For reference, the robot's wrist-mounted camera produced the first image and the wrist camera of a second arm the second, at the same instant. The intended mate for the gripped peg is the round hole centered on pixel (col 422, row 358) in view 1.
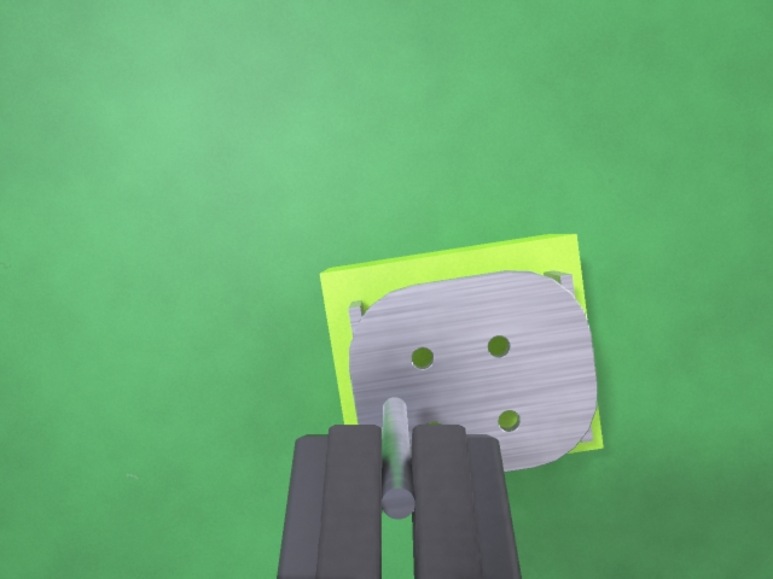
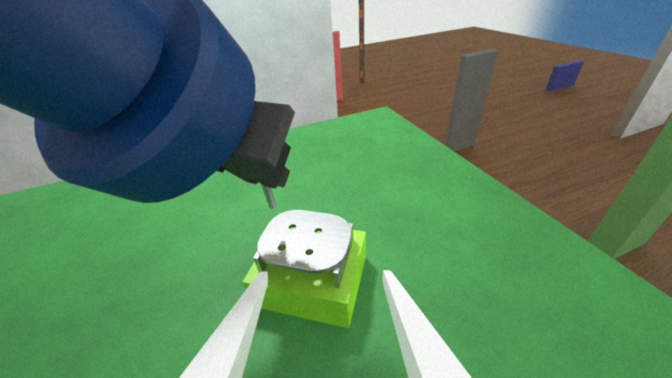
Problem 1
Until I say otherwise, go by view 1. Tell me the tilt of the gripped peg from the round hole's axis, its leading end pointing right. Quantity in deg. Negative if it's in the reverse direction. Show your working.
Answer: Leading end at [394, 408]
30 mm back along its center line: [397, 476]
If it were straight, that would be at [398, 462]
The difference has a component of 1.1 px left
At about 6.26 px/mm, that's 1.1 / 6.26 = 0.2 mm
Its back end leans asin(0.2 / 30) = 0° that way
=> 0
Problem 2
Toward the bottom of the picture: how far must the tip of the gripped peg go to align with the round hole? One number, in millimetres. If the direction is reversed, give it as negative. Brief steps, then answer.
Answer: Leading end at [394, 408], round hole at [422, 358]
Gap along the axis ≈ 22.0 mm
Pushed straight in, it lands at [392, 382]
Its miss has a component of 24.1 px toward the bottom of the picture
Scale that way ≈ 4.0 px/mm
Offset = 24.1 / 4.0 = 6.0 mm
=> -6.0
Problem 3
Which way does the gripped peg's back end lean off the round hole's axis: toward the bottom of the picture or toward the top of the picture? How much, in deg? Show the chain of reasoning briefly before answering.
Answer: Leading end at [394, 408]
30 mm back along its center line: [397, 476]
If it were straight, that would be at [398, 462]
The difference has a component of 13.8 px toward the bottom of the picture
At about 6.06 px/mm, that's 13.8 / 6.06 = 2.3 mm
Its back end leans asin(2.3 / 30) = 4° that way, so its leading end points toward the top of the picture
=> down, 4°
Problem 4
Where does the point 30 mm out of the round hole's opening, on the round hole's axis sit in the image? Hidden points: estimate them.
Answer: [432, 390]
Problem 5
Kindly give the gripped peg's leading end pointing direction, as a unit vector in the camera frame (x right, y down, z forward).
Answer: [0.00, -0.17, 0.99]
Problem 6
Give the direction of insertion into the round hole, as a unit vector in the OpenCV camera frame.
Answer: [-0.01, -0.09, 1.00]
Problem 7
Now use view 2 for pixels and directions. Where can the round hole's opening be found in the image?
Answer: [292, 226]
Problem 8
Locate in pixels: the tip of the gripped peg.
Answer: [272, 206]
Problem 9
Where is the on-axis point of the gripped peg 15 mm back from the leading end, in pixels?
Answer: [266, 188]
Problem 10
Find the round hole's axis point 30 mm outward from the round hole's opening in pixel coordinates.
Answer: [285, 193]
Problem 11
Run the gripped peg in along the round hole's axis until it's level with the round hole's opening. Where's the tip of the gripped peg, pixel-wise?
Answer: [278, 230]
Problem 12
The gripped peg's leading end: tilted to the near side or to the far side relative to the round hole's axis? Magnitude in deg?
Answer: far side, 3°
